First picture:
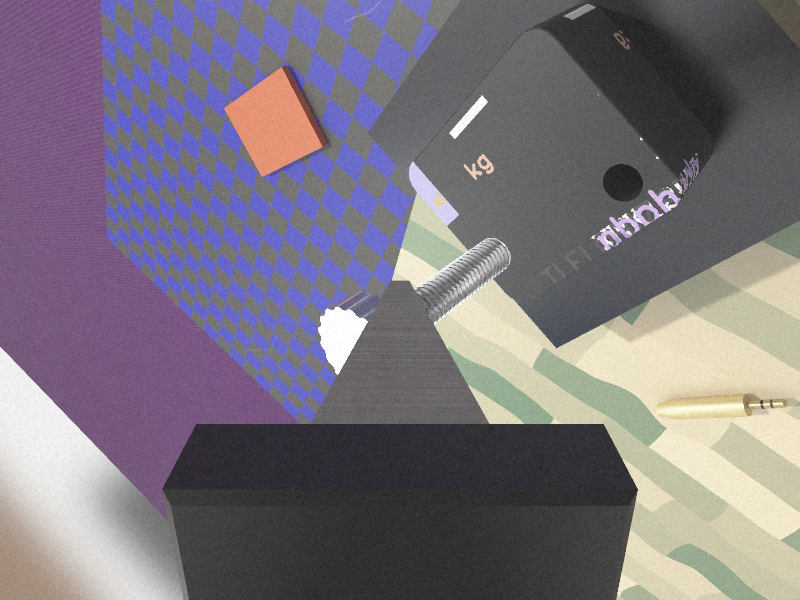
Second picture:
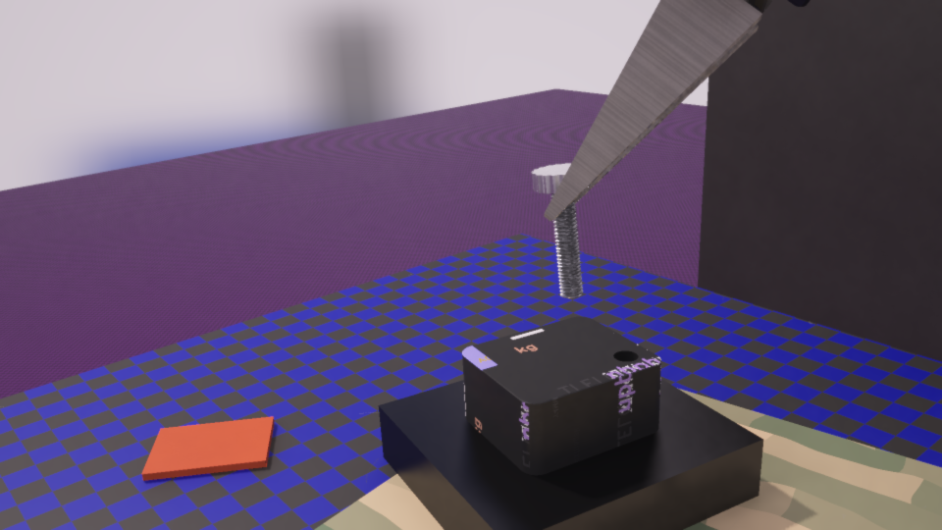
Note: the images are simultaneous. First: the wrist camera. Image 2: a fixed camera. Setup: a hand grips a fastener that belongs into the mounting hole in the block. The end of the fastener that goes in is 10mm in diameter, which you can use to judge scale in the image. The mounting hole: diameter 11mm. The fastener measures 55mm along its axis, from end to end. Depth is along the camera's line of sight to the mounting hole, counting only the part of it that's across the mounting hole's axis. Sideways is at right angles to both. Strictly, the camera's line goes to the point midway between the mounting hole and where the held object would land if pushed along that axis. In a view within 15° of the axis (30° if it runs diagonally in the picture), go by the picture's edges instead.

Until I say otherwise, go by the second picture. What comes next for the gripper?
Tilt the fastener's rear end 4.7° right and 2.9° toward the camera, pivoting on its leading end. Shift the fastener 23.6 mm right and 7.2 mm away from the camera. Then guide it straight in.
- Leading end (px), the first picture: (496, 253)
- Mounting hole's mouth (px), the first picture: (622, 183)
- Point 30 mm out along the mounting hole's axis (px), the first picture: (580, 230)
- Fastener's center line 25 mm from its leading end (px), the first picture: (440, 294)
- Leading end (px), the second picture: (571, 294)
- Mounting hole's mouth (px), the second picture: (625, 356)
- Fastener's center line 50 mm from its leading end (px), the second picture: (561, 180)
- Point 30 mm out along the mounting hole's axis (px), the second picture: (627, 294)
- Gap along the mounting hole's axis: 32.2 mm
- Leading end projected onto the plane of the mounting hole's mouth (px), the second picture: (572, 362)
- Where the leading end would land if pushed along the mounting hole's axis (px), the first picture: (546, 205)
